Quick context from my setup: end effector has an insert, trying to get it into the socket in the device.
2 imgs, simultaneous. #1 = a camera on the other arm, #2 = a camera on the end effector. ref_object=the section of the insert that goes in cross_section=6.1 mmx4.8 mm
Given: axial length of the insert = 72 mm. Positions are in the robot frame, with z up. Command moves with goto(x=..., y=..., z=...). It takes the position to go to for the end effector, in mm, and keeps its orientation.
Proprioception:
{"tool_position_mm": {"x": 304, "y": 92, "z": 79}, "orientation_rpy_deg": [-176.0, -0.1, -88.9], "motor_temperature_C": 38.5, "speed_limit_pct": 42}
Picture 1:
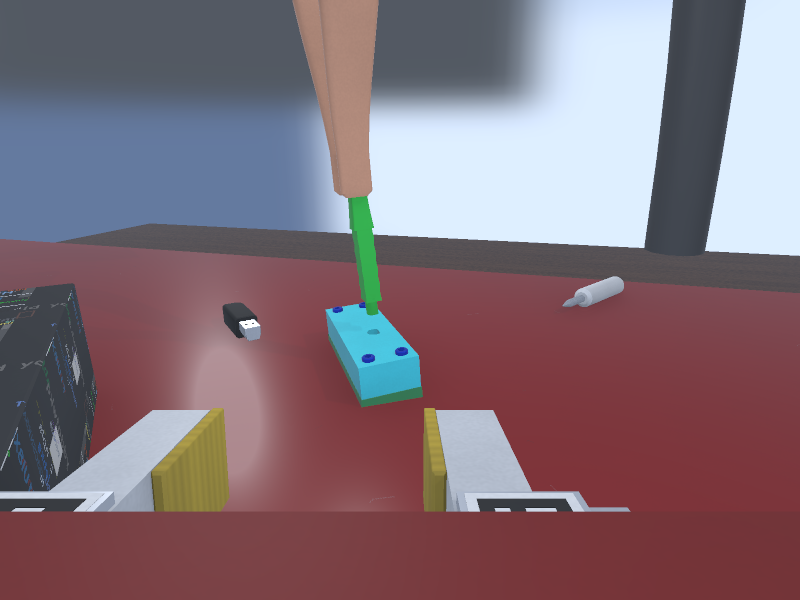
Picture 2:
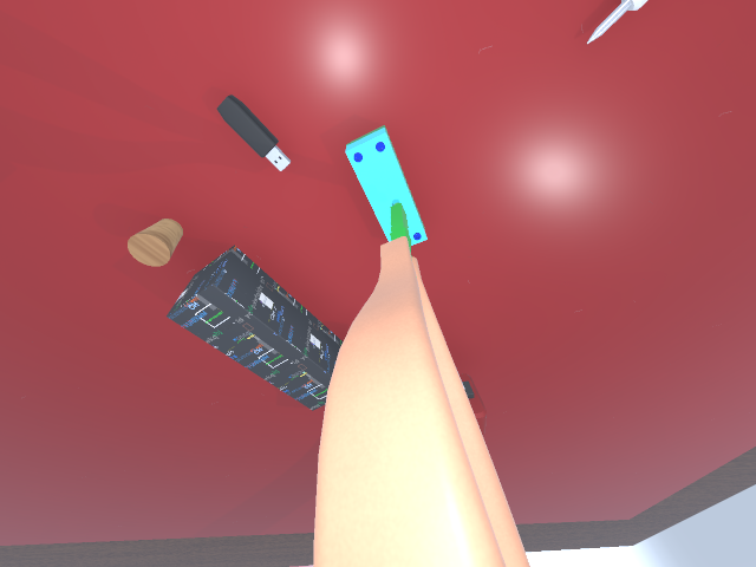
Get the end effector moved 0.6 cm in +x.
goto(x=310, y=92, z=79)
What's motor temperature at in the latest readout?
38.5 C
